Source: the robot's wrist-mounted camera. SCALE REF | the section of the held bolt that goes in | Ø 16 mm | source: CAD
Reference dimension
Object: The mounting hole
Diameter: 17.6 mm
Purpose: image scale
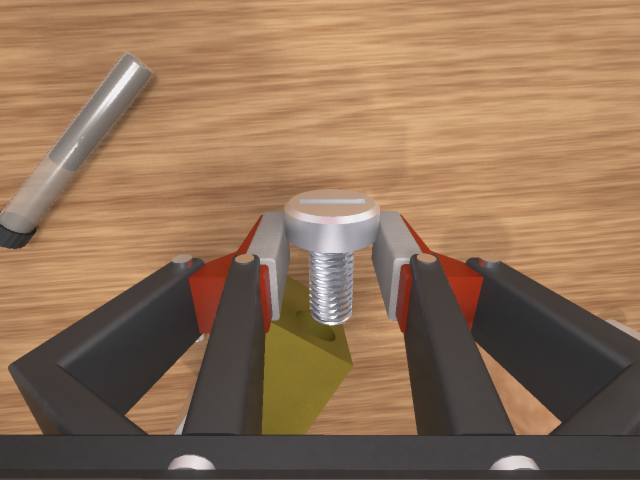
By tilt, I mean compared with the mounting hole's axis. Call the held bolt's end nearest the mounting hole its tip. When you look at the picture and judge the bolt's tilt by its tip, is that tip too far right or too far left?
The tip is too far right.
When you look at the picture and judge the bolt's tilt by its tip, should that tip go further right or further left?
The tip should go further left.
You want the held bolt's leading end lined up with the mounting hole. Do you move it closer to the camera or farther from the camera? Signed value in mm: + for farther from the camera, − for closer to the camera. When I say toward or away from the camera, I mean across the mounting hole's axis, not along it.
+0.4
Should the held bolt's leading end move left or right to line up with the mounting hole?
left
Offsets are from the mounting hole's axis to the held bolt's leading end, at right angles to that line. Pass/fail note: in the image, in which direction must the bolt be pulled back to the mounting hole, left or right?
Left
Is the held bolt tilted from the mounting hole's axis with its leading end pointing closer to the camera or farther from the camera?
farther
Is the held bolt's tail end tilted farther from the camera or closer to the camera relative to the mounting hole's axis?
closer
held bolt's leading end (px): [330, 312]
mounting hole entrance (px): [315, 325]
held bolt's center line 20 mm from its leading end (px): [331, 265]
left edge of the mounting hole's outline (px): [297, 311]
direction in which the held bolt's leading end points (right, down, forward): [0.01, 0.91, 0.42]
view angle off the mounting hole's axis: 68°
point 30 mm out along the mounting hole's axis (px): [359, 260]
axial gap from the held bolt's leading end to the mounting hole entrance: 7.6 mm
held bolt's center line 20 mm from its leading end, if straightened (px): [360, 268]
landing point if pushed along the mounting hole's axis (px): [320, 328]
